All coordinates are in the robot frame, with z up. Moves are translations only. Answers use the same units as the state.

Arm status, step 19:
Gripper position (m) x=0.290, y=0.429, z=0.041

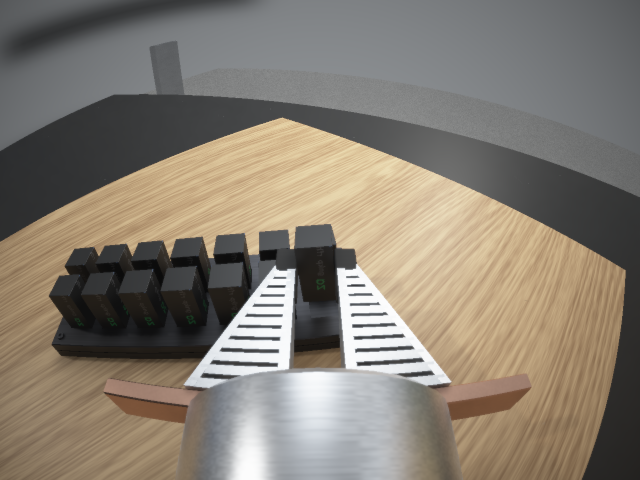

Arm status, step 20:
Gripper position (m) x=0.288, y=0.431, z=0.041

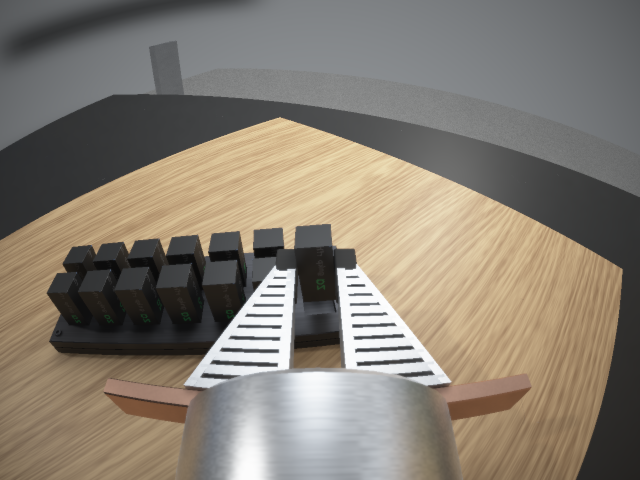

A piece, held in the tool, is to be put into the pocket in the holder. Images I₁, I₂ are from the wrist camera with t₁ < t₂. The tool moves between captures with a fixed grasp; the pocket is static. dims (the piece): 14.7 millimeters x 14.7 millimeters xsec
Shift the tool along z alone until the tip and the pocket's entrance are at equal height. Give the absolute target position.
x=0.288, y=0.431, z=0.029
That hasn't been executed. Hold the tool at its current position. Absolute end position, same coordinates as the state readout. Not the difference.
x=0.288, y=0.431, z=0.041
